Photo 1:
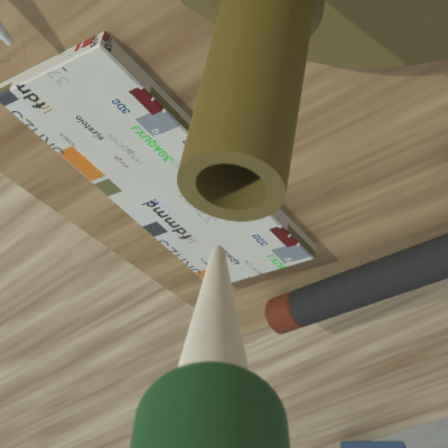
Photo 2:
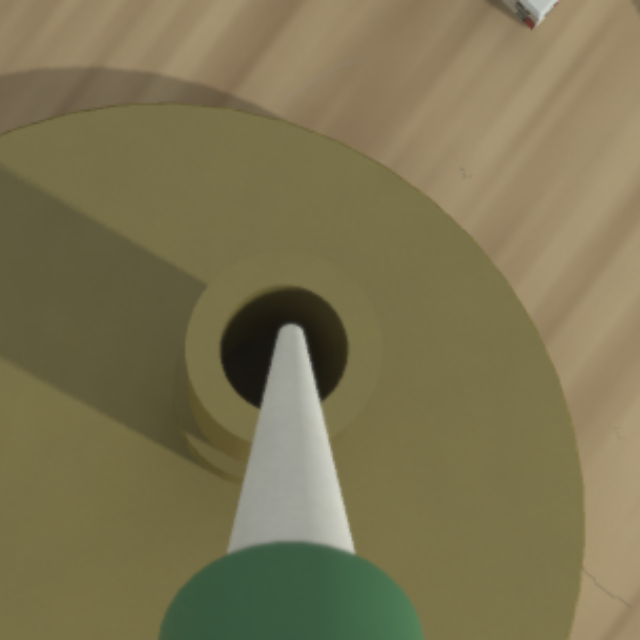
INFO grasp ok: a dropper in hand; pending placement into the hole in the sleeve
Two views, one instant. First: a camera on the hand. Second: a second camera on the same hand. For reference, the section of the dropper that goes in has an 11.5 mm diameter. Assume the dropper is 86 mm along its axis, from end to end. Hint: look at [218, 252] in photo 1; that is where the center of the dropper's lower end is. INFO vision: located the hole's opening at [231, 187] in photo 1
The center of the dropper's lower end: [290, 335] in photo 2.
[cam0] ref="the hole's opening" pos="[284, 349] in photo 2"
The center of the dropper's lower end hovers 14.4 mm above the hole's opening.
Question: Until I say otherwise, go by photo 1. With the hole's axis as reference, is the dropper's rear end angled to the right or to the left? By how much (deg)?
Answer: right, 4 degrees
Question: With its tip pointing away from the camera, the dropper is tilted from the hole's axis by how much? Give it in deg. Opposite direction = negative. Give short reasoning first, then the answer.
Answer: If it were straight, the dropper would be seen about 55° from end-on
It's seen about 24° from end-on
Its rear end leans 55 - 24 = 31° nearer to the camera, so its tip points further from the camera
Final answer: 31
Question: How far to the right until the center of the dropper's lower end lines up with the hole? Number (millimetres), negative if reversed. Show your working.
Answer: Tip at [218, 252], hole at [231, 187]
Gap along the axis ≈ 14.4 mm
Pushed straight in, it lands at [231, 186]
Its miss has a component of 0.4 px to the right
Scale that way ≈ 5.6 px/mm
Offset = 0.4 / 5.6 = 0.1 mm
Final answer: -0.1
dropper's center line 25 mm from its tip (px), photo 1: [215, 324]
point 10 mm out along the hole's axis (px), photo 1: [221, 232]
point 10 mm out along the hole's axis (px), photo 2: [289, 339]
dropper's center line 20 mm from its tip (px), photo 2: [290, 440]
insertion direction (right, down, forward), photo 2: [-0.05, -0.02, 1.00]
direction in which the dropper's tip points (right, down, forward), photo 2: [0.00, -0.54, 0.84]
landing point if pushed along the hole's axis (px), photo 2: [283, 351]
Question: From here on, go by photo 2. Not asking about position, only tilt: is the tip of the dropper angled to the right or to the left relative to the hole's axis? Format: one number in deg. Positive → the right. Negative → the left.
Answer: 3
